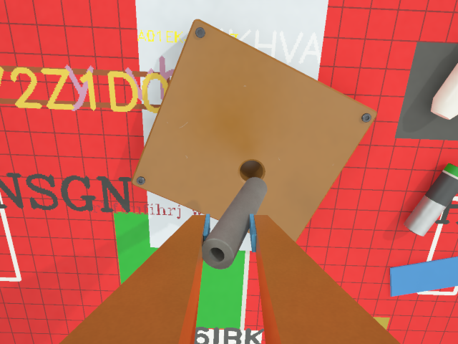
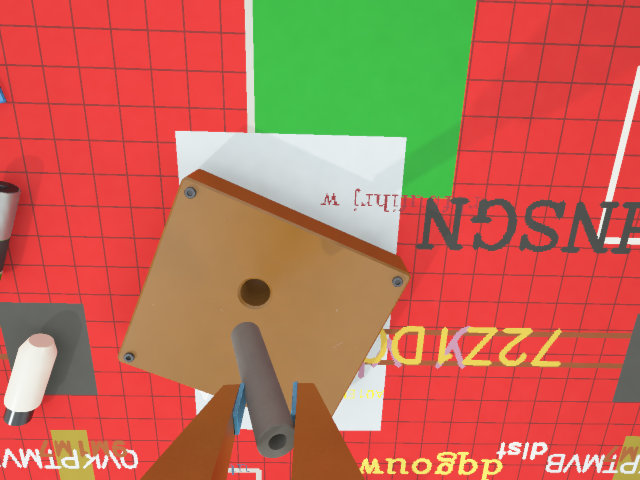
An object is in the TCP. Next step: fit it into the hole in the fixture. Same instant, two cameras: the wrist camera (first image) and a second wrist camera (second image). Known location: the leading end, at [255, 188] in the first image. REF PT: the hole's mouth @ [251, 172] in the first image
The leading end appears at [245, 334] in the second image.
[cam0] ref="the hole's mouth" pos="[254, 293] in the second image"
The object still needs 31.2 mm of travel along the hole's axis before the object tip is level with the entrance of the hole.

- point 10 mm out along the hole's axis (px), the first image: [252, 178]
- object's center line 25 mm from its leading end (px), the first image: [242, 210]
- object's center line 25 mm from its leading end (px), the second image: [256, 371]
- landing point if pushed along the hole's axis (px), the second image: [255, 300]
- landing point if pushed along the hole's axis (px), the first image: [251, 167]
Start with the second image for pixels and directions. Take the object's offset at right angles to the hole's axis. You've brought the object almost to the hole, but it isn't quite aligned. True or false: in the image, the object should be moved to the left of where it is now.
True
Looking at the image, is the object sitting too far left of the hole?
No
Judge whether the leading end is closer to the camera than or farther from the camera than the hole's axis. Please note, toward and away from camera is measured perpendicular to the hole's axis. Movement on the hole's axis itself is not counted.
farther
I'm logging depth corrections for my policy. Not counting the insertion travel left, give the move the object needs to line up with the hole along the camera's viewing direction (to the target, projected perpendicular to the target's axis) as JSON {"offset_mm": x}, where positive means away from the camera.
{"offset_mm": -3.1}
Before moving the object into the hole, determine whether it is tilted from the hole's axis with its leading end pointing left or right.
left
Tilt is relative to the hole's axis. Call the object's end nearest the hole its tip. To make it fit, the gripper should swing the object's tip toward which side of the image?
Right
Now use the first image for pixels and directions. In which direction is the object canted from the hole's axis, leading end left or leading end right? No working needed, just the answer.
right
